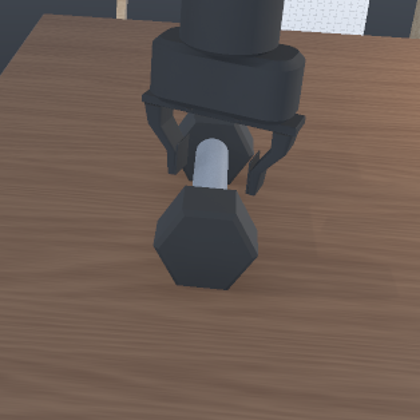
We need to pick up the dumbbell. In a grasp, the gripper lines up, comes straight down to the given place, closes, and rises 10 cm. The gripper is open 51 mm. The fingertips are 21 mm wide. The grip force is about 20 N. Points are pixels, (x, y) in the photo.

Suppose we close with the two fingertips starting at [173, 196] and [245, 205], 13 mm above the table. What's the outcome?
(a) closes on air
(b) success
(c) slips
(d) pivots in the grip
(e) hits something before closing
b
